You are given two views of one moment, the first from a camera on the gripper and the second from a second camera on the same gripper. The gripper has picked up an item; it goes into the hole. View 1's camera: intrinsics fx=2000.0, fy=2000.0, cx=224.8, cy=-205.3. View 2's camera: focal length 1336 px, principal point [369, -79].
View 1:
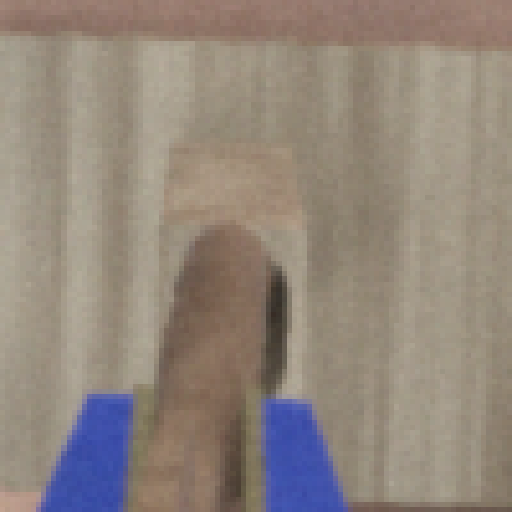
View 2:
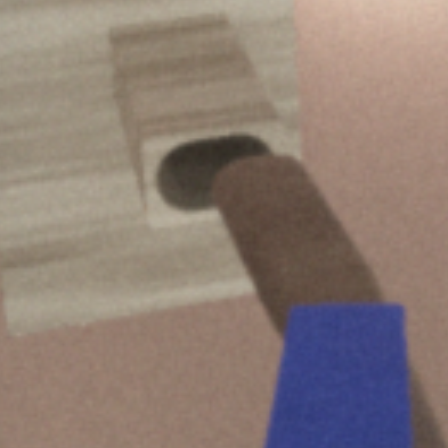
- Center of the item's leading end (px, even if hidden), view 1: [228, 284]
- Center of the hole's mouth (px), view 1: [229, 330]
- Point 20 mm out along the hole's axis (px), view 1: [231, 397]
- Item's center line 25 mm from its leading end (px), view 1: [214, 356]
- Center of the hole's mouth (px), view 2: [216, 173]
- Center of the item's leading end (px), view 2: [252, 171]
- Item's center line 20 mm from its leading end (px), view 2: [289, 237]
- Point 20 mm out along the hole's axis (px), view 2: [244, 246]
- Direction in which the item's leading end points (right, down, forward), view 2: [-0.31, -0.23, 0.92]
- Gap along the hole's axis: 1.9 mm
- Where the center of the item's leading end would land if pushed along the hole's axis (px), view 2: [250, 165]
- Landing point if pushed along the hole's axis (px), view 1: [228, 279]

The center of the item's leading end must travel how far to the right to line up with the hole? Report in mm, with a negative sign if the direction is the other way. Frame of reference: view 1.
0.1

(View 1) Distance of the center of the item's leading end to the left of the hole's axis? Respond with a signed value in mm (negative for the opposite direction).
0.1

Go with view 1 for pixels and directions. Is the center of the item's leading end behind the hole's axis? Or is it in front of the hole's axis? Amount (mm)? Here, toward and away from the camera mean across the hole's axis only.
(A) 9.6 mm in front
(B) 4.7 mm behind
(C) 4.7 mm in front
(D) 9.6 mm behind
C

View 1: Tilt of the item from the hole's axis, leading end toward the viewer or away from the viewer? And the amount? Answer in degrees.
1.8° away

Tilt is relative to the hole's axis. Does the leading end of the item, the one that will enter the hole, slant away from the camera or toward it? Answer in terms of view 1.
away
